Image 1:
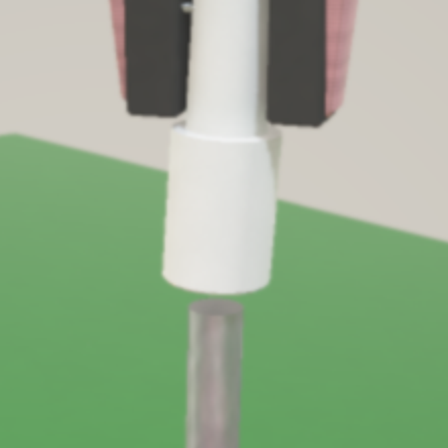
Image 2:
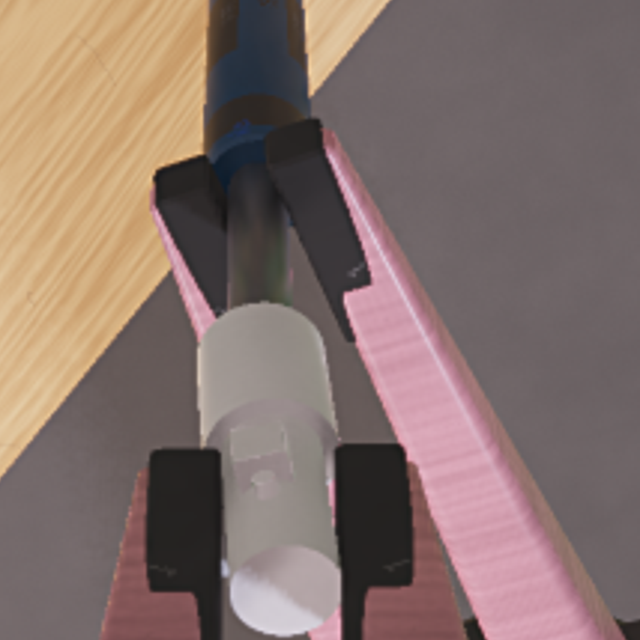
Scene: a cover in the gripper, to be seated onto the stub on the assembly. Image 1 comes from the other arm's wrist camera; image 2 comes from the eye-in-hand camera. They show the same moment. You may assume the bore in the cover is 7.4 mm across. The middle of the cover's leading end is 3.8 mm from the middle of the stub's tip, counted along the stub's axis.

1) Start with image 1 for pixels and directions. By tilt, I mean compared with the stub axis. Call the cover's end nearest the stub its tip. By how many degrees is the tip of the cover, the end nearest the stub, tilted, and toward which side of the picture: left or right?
3° to the left
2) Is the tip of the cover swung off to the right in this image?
No.
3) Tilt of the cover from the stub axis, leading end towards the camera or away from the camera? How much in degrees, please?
1 deg away
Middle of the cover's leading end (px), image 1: (215, 278)
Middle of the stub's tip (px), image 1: (215, 306)
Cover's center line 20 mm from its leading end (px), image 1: (228, 115)
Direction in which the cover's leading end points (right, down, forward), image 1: [-0.04, 0.91, 0.42]
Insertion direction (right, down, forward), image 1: [0.01, 0.91, 0.41]
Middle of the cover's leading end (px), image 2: (260, 356)
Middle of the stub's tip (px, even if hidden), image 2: (260, 336)
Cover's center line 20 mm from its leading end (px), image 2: (272, 466)
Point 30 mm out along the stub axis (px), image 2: (262, 502)
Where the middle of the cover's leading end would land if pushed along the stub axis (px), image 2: (260, 338)
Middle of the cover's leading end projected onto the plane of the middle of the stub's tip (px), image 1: (215, 307)
